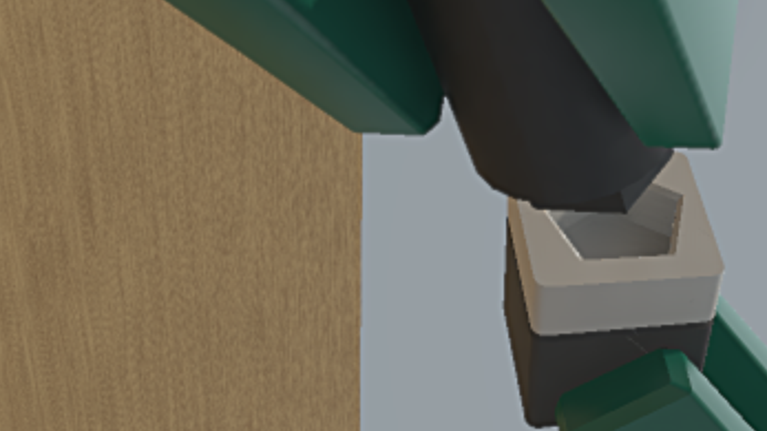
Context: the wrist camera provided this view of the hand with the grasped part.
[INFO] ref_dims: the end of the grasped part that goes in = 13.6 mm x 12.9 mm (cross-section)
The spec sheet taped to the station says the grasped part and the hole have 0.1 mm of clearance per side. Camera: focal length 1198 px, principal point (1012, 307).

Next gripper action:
Swing the grasped part's rear end 16 degrees to the right, pivoting on its leading end. Roll it 24 degrees anticlockwise, as seen from its rear end. Shift the grasped part 2.3 mm to the right and 8.9 mm further from the camera. Then guide it straight in.
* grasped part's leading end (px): (596, 170)
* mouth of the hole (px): (616, 213)
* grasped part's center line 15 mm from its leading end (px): (556, 35)
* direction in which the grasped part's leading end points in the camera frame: [-0.04, 0.65, 0.76]
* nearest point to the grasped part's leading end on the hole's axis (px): (628, 114)
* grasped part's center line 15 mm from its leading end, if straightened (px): (610, 35)
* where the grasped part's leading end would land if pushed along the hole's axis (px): (586, 271)
